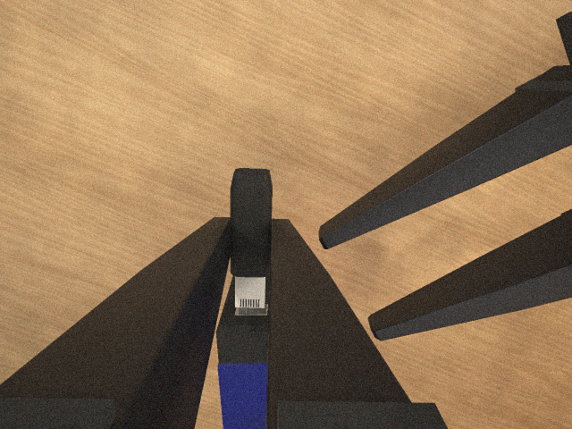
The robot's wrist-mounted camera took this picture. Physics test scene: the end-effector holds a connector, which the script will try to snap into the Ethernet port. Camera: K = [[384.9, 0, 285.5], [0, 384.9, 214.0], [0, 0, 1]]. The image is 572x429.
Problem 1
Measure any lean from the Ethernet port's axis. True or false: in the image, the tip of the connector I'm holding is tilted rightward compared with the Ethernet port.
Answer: False
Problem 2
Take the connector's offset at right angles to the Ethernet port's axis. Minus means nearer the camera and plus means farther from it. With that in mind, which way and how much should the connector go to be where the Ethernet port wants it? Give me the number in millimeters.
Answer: +4.0 mm
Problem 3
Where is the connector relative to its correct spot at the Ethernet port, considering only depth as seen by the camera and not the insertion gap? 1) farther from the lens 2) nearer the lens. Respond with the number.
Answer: 2
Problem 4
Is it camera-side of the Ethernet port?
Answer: Yes.
